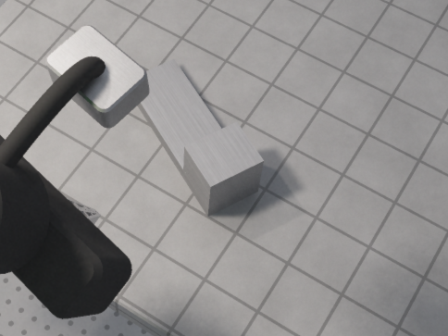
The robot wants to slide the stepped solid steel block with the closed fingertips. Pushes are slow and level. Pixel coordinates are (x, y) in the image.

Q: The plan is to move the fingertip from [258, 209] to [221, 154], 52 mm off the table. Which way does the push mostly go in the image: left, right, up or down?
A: up

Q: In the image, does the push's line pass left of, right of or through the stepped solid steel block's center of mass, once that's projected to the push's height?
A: Through it

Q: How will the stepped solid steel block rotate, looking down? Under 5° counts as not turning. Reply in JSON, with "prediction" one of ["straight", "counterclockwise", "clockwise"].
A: {"prediction": "straight"}
